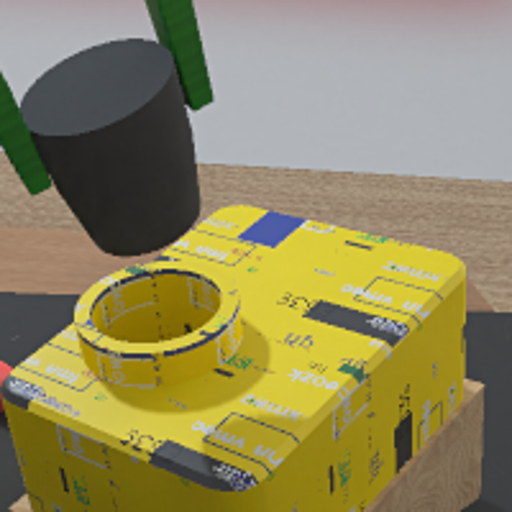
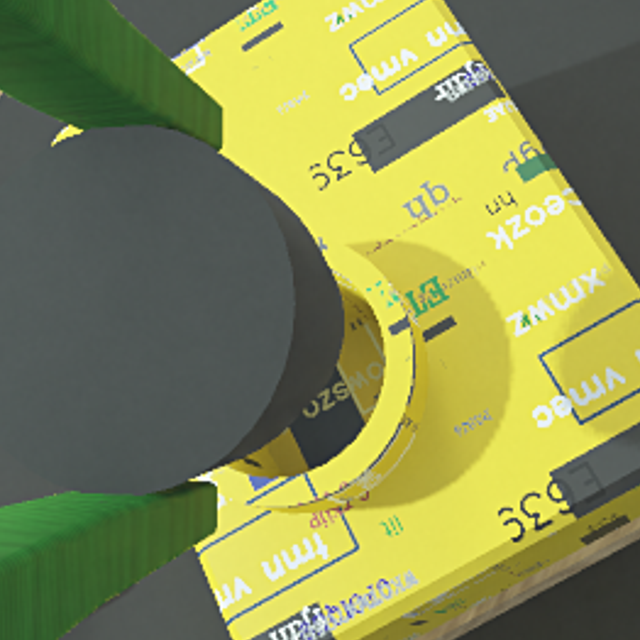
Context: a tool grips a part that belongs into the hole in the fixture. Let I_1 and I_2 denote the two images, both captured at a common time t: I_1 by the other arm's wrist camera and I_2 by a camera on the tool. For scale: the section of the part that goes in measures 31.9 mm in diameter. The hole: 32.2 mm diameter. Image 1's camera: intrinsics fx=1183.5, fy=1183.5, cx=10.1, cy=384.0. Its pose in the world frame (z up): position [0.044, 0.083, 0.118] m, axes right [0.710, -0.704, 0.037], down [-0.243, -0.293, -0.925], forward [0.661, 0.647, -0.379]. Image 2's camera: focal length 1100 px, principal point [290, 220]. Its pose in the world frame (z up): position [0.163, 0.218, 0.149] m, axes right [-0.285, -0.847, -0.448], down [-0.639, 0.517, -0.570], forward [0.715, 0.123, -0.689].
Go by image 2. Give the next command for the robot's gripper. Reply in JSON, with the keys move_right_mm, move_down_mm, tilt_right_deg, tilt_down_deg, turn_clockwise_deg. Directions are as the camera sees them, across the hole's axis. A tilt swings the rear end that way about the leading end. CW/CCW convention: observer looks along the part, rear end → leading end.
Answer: {"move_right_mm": -4.9, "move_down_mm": -0.8, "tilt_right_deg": -3, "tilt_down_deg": -12, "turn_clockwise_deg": 0}
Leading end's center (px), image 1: [146, 219]
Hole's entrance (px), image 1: [155, 304]
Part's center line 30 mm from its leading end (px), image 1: [103, 109]
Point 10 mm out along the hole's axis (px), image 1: [149, 269]
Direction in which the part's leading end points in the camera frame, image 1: [0.37, 0.68, 0.63]
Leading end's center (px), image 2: [242, 323]
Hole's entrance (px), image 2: [277, 365]
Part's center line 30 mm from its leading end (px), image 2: [142, 309]
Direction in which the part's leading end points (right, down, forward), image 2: [0.28, 0.13, 0.95]
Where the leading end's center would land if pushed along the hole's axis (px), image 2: [309, 367]
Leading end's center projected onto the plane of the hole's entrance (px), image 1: [161, 314]
